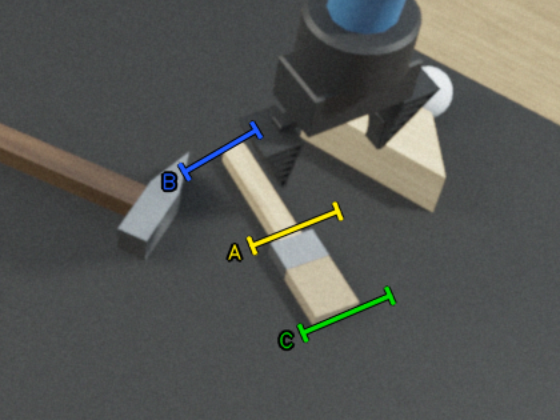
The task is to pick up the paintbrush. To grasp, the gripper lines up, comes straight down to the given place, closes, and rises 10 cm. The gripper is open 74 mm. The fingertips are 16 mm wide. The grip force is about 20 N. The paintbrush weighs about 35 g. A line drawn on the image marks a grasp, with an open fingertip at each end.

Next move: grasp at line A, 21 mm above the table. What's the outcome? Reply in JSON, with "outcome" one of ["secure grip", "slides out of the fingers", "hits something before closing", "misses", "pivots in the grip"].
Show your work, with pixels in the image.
Open fingertips: (252, 245) and (337, 211)
Way in: clear.
Between the pads: nothing. They close 8 mm short of it.
Answer: {"outcome": "misses"}
